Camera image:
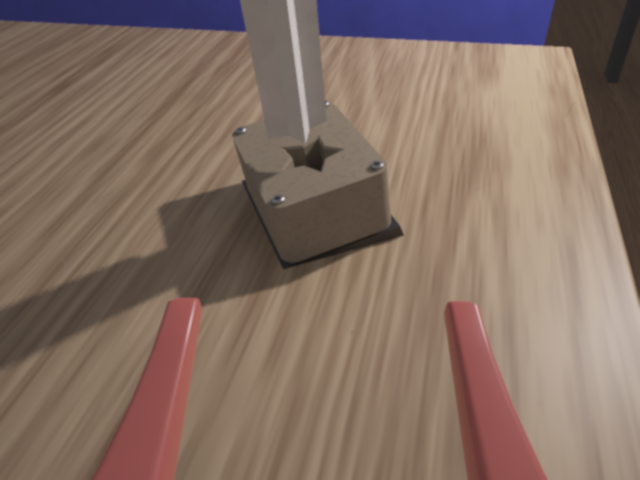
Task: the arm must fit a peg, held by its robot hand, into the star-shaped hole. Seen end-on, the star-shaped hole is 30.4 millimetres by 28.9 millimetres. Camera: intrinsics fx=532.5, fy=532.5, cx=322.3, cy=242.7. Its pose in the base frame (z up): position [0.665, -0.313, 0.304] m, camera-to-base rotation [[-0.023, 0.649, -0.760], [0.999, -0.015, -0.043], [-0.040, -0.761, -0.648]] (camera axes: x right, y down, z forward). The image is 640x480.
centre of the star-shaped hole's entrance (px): (309, 154)
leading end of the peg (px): (294, 124)
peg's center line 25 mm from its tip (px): (287, 79)
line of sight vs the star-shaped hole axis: 57°
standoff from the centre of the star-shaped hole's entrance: 18 mm
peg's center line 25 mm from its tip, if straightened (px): (284, 75)
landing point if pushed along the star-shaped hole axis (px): (300, 154)
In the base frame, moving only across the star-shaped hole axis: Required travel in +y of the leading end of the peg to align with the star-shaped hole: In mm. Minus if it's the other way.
+4
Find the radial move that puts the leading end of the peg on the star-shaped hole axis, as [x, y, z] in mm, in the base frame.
[0.4, 4.5, 0.4]
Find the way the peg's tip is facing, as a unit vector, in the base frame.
[-0.19, 0.03, -0.98]
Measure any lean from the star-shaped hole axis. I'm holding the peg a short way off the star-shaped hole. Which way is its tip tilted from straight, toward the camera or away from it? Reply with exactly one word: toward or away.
away
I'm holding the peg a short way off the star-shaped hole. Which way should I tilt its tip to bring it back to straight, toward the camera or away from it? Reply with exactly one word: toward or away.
toward
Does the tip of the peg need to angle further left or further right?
Further right
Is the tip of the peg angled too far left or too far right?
Too far left
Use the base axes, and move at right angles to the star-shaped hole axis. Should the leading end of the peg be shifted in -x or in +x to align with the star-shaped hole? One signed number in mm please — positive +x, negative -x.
0
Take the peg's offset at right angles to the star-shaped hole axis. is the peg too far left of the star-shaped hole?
yes
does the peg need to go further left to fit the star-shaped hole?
no
